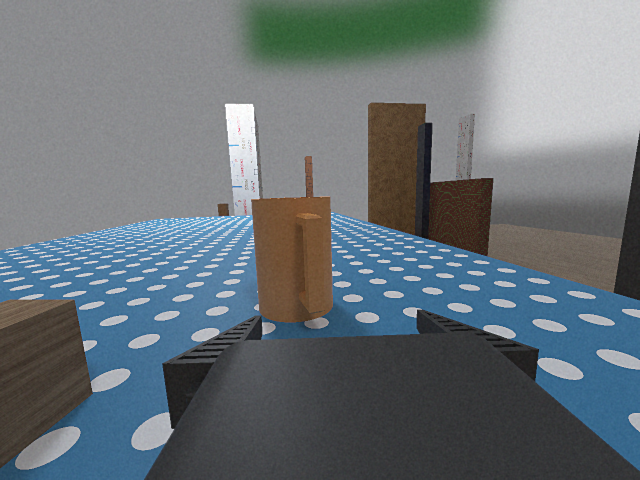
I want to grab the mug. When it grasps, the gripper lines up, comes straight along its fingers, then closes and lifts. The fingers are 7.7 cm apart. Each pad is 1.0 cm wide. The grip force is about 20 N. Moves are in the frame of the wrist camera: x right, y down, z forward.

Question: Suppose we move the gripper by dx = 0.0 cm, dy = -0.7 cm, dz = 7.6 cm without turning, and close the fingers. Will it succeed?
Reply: Yes
